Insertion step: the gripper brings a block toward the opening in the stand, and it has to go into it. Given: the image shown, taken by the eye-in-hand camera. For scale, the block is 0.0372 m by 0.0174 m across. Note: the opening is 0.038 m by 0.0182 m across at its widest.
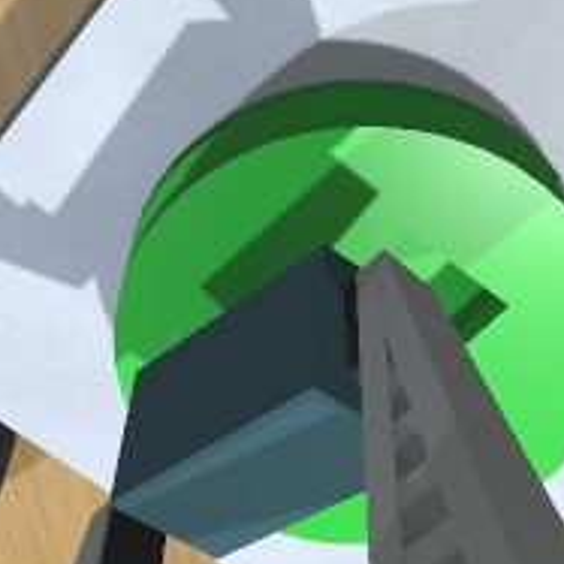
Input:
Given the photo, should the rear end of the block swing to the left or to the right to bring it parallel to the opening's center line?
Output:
Right

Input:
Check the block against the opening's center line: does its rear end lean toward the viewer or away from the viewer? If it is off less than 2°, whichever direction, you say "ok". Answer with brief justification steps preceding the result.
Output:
If it were straight, the block would be seen about 33° from end-on
It's seen about 53° from end-on
Its rear end leans 53 - 33 = 20° away from the viewer, so its leading end points toward the viewer
=> Away

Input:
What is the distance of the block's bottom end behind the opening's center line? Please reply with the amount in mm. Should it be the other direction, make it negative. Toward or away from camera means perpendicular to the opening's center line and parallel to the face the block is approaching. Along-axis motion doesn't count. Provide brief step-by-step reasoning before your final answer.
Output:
Leading end at (275, 340), opening at (365, 358)
Gap along the axis ≈ 14.8 mm
Pushed straight in, it lands at (277, 281)
Its miss has a component of 78.8 px toward the viewer
Scale that way ≈ 6.08 px/mm
Offset = 78.8 / 6.08 = 13.0 mm
=> -13.0

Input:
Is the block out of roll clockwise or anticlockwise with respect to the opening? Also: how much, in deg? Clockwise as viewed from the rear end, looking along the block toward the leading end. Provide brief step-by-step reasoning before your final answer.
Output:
Across its leading end, its midline runs from (227, 311) to (322, 368)
Matched to the opening, that would run from (225, 312) to (324, 367)
So it's rolled about 3° clockwise
=> 3° clockwise
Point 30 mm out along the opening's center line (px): (378, 498)
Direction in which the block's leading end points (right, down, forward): [0.16, -0.73, 0.67]
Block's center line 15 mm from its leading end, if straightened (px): (274, 410)
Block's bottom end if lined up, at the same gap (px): (371, 421)
